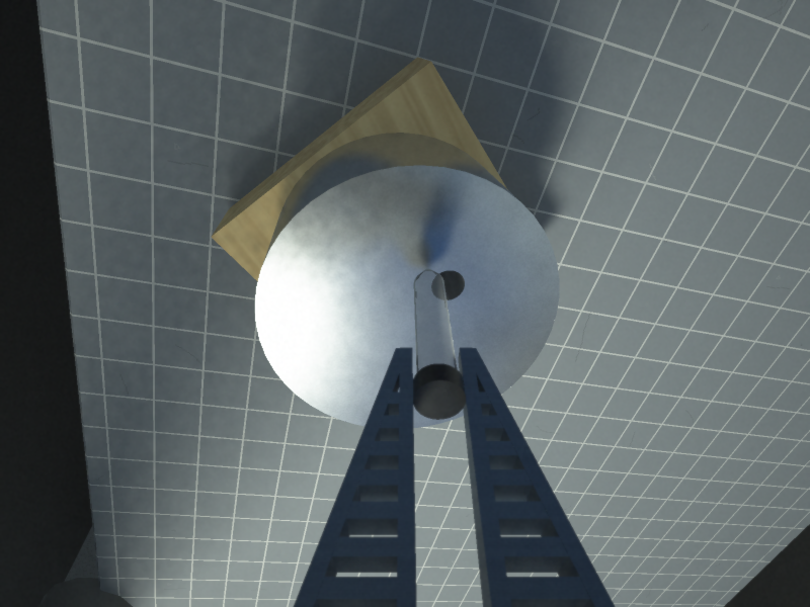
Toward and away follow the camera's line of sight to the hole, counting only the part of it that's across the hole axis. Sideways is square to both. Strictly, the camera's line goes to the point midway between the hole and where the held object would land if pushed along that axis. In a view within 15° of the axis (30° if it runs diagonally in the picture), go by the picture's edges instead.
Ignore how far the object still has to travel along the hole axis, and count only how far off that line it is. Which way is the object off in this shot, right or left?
It's off to the left.
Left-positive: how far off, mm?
5.0 mm
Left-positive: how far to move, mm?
-5.0 mm
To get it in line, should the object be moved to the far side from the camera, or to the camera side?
To the far side from the camera, 10.1 mm.
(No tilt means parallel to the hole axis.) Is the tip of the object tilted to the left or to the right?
The tip is tilted to the right.
